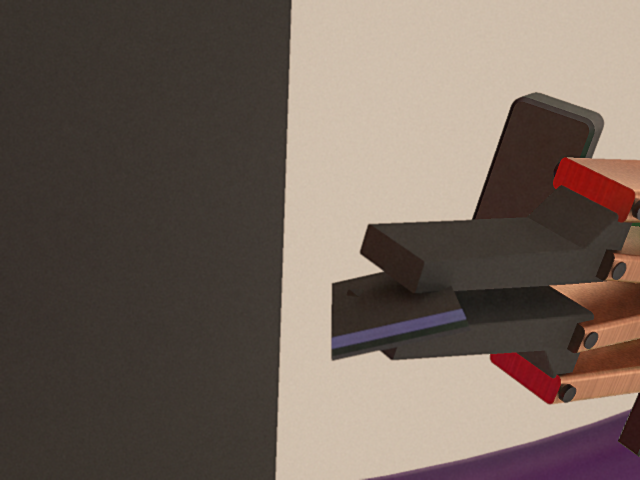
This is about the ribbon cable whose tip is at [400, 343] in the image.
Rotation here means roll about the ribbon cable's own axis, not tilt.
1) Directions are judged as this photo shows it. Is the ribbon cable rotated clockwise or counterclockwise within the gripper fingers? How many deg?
Counterclockwise, 28.5°
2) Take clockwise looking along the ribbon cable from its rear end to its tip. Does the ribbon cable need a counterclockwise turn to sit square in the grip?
Yes
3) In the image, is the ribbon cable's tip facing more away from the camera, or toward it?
Toward
